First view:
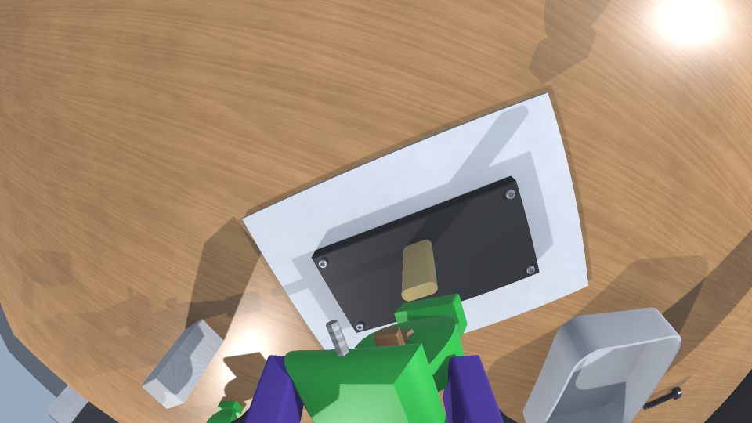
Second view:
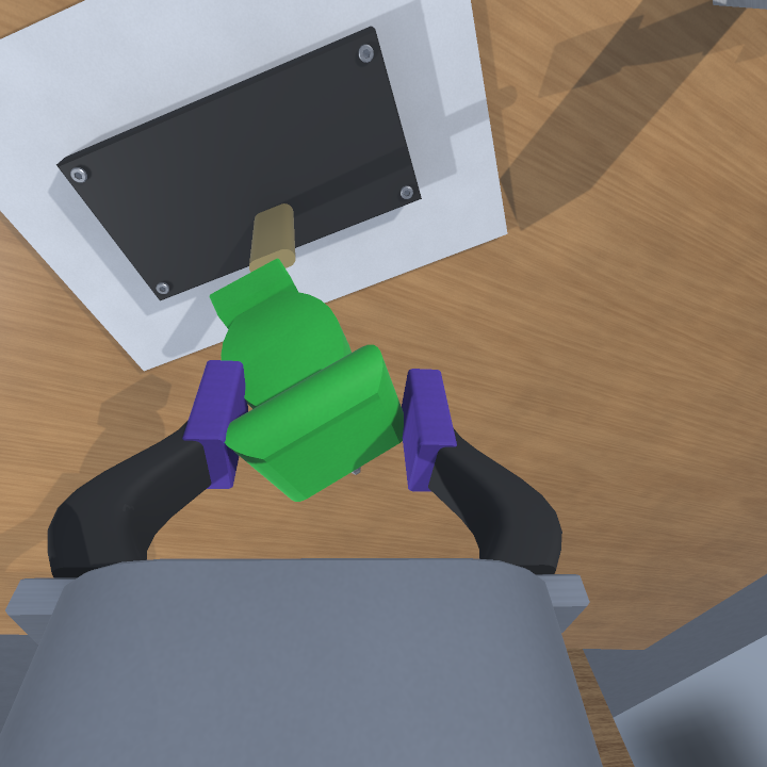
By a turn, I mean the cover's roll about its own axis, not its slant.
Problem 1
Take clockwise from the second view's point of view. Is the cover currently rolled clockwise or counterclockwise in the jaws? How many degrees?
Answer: 20.8 degrees counterclockwise

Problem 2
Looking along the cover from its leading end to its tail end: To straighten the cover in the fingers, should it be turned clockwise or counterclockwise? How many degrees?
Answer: 20.8 degrees counterclockwise
